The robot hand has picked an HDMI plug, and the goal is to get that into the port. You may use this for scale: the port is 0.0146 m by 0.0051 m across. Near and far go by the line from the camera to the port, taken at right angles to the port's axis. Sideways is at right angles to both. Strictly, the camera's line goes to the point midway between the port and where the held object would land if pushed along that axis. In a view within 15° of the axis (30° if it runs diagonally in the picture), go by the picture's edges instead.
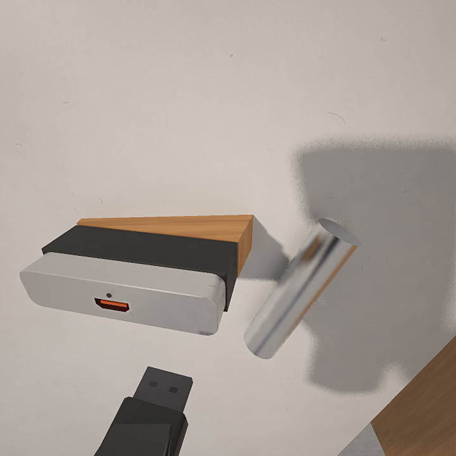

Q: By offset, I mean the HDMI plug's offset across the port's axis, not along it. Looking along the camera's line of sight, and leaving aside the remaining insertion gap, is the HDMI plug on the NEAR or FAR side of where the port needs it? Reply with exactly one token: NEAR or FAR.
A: NEAR
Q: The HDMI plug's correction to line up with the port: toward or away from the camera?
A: Away
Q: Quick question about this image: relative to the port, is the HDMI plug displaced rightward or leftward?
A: It's displaced rightward.
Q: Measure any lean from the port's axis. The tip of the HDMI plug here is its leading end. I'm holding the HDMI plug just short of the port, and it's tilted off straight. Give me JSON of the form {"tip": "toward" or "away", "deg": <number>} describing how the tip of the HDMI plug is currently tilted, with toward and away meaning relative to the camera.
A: {"tip": "toward", "deg": 8}
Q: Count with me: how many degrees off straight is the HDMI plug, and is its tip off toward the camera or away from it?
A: 8 degrees, toward the camera.
